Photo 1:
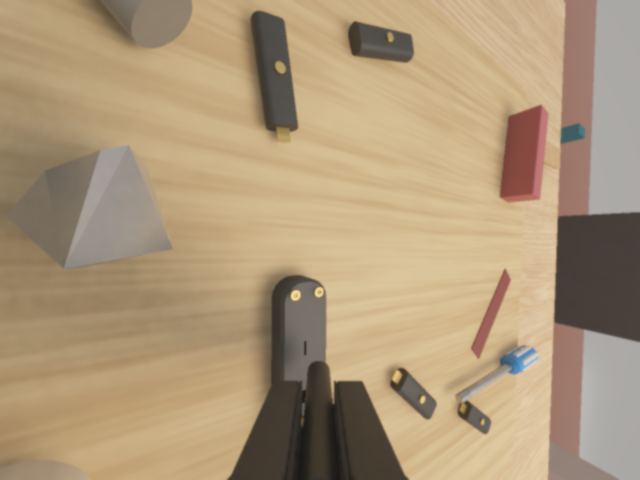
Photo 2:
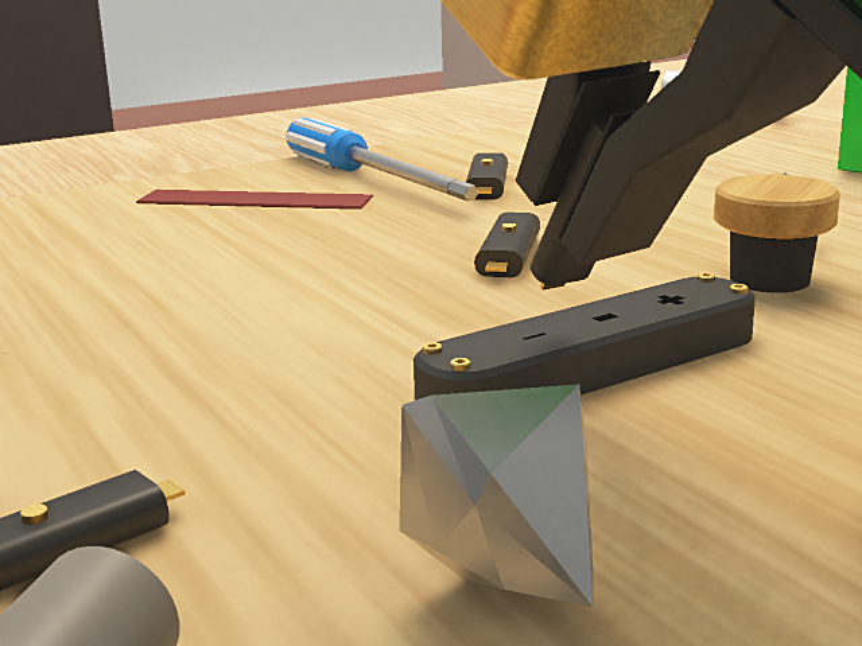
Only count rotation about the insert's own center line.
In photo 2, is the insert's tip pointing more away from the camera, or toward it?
Away

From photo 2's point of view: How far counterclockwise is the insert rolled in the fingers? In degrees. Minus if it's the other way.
-5.0

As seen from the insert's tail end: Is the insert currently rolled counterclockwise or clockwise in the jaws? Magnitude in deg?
Clockwise, 5.0 deg
